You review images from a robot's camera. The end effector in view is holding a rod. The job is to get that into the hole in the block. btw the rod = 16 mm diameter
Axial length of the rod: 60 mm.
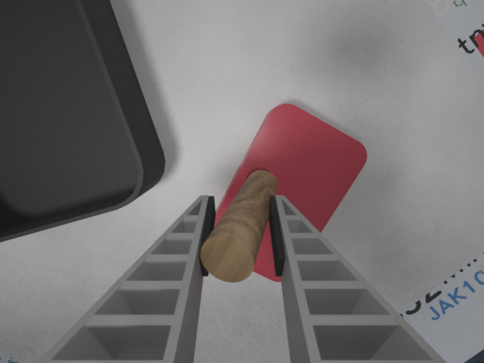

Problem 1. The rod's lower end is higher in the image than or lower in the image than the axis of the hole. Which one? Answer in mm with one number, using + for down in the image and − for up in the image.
-4

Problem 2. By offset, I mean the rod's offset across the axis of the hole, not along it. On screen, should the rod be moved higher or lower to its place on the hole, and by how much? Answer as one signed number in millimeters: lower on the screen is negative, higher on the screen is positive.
-4 mm

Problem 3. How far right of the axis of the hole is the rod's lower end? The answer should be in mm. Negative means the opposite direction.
0

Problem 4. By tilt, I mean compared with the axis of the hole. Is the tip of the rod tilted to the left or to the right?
The tip is tilted to the right.

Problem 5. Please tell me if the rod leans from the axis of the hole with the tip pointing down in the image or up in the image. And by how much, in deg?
Up, 7.9°

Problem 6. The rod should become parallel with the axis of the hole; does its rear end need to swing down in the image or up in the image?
Up

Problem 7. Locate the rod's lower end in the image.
[262, 185]

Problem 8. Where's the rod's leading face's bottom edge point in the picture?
[262, 199]

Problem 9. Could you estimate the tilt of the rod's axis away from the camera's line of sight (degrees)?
23.4°

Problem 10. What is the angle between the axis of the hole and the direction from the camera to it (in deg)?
13.4°

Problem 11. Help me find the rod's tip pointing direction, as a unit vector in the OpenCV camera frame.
[0.25, -0.35, 0.91]

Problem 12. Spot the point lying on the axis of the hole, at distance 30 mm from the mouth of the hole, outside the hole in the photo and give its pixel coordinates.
[263, 195]

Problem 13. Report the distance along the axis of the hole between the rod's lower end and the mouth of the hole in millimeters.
Unclear from nearly end-on: about 12 to 28 mm. A look from the side would settle it.

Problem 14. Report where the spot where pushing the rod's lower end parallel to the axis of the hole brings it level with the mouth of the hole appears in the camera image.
[258, 175]
